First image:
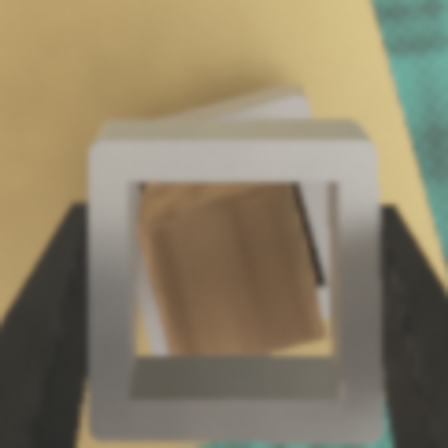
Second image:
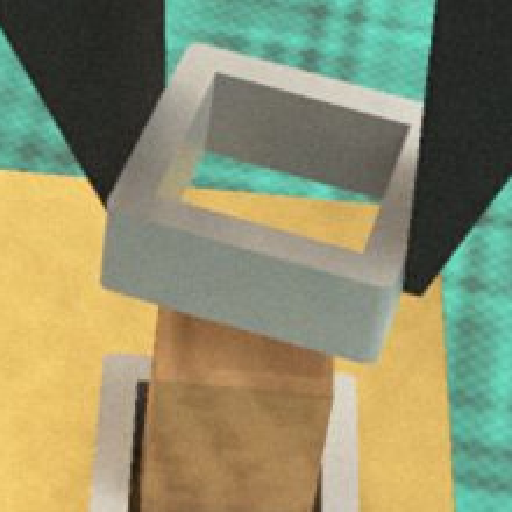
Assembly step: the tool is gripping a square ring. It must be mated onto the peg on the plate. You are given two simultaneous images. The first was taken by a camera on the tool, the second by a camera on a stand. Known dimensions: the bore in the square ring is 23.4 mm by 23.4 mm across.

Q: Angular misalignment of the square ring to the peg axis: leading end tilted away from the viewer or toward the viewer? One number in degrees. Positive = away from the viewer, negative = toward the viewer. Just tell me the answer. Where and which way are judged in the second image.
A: 0
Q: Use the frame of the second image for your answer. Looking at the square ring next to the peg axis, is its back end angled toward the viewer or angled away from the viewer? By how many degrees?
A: 0 deg
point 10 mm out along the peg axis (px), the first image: (229, 313)
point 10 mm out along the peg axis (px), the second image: (257, 253)
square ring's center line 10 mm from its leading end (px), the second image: (284, 172)
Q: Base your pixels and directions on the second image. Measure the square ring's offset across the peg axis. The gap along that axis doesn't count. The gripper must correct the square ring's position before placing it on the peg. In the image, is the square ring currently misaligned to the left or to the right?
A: To the right
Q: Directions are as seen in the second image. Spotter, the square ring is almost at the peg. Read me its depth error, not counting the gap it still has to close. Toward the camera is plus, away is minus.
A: -6 mm
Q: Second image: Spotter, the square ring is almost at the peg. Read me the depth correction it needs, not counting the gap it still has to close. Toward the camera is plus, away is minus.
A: +6 mm
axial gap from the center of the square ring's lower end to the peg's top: 8 mm
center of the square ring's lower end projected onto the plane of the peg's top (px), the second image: (264, 285)
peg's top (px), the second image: (248, 317)
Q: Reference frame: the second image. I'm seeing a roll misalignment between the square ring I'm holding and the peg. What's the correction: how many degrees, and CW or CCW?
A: 15° CCW
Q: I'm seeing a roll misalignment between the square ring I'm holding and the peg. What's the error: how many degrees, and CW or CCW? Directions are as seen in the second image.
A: 15° CW
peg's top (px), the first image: (230, 283)
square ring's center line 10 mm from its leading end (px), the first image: (233, 283)
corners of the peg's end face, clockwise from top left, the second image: (175, 259), (323, 272), (324, 378), (168, 364)
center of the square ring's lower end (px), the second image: (272, 238)
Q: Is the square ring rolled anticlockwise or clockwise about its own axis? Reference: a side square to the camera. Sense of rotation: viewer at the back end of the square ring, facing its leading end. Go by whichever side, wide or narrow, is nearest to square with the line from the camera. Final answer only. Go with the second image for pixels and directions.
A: clockwise
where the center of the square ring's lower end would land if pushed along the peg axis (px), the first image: (232, 235)
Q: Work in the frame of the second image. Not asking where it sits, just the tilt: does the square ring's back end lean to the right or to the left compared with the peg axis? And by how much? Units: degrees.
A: right, 1 deg
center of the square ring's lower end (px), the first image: (232, 254)
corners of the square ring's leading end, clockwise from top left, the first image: (100, 119), (363, 118), (368, 394), (99, 393)
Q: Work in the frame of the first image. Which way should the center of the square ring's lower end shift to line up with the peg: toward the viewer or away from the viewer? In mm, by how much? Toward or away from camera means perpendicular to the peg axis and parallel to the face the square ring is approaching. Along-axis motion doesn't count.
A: away, 6 mm
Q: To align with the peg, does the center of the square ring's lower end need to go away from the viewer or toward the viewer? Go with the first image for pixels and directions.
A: away
